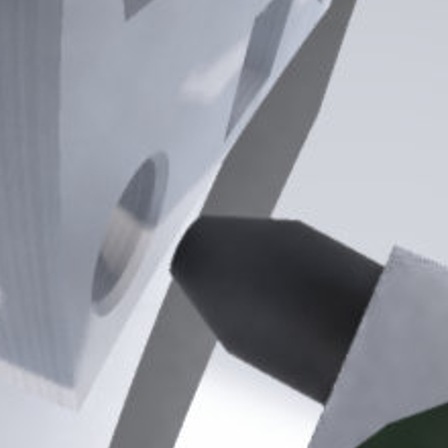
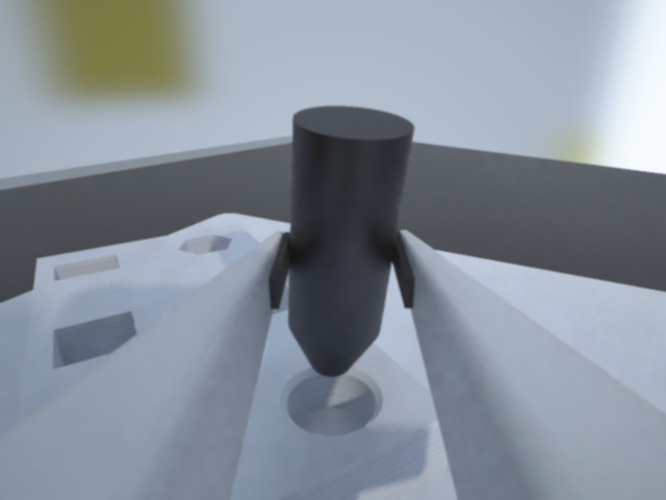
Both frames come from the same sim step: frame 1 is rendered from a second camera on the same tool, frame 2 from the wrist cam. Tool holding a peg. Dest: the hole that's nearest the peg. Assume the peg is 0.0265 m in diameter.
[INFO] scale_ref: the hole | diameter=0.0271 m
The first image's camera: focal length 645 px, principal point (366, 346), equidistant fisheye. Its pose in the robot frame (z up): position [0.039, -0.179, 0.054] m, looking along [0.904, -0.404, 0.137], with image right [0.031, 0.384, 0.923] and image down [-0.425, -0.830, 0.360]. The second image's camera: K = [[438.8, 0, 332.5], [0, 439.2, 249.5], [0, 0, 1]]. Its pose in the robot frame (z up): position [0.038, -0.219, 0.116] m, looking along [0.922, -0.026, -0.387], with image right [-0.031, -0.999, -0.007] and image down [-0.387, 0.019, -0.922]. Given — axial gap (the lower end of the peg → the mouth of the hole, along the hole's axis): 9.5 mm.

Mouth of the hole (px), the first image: (132, 234)
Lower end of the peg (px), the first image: (188, 245)
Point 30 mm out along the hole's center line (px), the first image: (290, 295)
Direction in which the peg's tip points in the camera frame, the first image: [-0.88, -0.48, -0.03]
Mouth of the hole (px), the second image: (331, 396)
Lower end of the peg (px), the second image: (330, 361)
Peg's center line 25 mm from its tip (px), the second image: (337, 295)
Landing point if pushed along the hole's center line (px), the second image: (331, 386)
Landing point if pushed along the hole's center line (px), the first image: (141, 227)
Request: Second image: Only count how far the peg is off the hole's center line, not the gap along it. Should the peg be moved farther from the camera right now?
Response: No
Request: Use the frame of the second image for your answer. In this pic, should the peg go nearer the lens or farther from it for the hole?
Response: Nearer
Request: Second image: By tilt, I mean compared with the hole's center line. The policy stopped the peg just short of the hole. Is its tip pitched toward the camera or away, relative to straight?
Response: Its tip is pitched away from the camera.
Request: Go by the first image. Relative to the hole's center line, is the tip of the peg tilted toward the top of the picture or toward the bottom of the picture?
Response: Up
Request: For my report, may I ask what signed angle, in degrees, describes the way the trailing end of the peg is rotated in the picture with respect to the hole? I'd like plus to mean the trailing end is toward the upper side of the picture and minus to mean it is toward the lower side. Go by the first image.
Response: -7°
